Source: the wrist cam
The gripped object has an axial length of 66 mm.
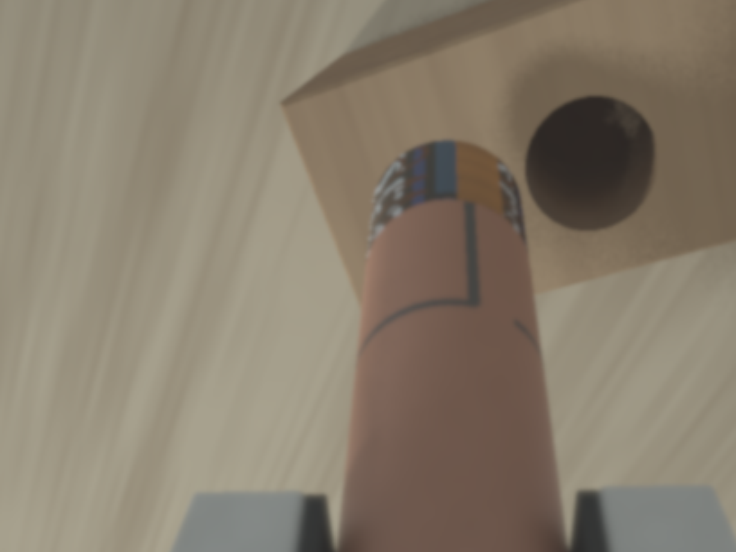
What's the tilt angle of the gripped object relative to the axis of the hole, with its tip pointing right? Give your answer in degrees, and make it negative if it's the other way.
-7
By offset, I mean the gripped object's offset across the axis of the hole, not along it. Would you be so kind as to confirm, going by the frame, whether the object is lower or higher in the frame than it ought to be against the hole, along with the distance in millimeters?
Higher, 3.5 mm
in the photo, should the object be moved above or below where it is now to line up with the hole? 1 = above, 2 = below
2
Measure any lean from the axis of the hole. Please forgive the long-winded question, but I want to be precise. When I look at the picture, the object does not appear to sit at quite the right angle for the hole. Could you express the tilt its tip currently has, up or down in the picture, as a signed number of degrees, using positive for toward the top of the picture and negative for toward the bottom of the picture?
+11°
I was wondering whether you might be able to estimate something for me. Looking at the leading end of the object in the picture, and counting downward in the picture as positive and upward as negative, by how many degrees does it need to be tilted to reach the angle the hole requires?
+11°
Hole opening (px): [590, 166]
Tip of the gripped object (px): [446, 211]
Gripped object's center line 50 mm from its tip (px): [451, 508]
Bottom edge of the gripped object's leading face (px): [445, 275]
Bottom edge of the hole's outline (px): [584, 231]
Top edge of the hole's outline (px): [597, 95]
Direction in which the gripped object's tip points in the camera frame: [0.01, -0.71, 0.70]
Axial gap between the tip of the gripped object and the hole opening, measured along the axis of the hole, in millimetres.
Hard to tell when looking along the axis: roughly 27 to 44 mm. A side view would help.
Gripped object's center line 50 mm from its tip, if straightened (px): [374, 407]
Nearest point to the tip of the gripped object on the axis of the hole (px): [596, 246]
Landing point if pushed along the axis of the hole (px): [473, 138]
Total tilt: 13°
